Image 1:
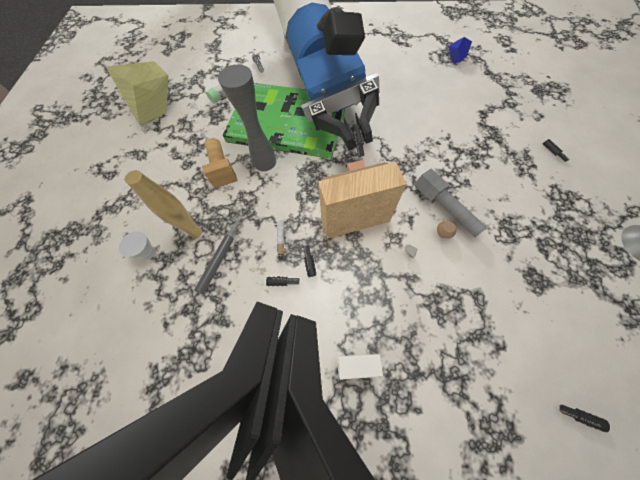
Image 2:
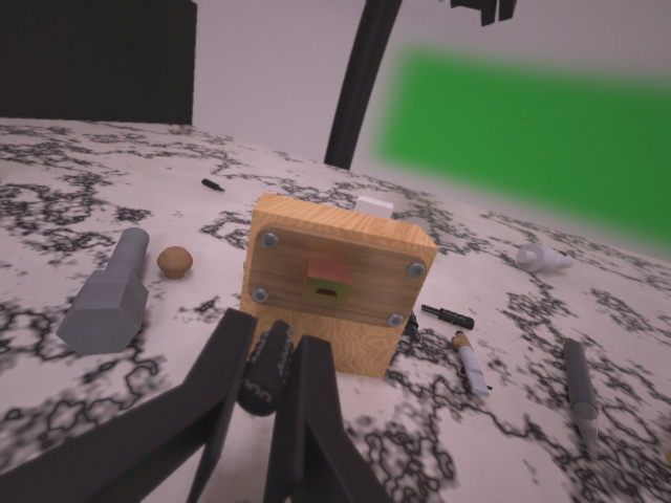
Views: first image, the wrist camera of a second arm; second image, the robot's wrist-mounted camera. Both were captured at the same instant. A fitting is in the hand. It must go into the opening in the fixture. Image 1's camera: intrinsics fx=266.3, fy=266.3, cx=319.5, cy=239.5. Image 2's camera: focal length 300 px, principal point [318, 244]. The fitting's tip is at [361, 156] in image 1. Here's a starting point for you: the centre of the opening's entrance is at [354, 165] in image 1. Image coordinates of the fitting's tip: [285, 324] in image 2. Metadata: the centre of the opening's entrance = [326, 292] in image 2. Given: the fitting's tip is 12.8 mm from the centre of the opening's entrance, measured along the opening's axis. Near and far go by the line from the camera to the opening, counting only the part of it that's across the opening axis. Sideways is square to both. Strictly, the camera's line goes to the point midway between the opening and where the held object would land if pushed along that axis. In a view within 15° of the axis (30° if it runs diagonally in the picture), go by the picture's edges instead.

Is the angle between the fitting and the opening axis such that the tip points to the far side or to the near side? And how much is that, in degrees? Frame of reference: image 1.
11° to the far side

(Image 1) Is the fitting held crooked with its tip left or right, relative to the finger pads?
Left

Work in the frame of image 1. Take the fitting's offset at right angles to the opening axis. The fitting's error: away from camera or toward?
Away from the camera.

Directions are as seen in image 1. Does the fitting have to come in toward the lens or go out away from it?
in

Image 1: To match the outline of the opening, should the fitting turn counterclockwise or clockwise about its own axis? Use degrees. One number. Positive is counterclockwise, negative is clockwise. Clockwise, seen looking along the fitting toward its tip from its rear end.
22

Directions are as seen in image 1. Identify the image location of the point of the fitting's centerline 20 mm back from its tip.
[358, 138]

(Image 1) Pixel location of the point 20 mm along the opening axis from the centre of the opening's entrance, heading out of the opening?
[348, 149]

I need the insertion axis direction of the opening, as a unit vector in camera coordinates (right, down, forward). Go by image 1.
[0.26, 0.88, -0.39]

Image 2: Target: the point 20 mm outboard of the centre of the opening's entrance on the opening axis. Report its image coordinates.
[328, 332]

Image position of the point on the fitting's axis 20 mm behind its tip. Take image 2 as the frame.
[271, 360]

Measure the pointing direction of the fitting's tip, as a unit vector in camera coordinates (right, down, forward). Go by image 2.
[0.06, -0.16, 0.98]

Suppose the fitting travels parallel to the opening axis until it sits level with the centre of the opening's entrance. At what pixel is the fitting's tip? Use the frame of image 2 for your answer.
[289, 300]

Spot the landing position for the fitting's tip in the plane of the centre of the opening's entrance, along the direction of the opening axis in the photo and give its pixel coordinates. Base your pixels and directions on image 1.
[365, 166]
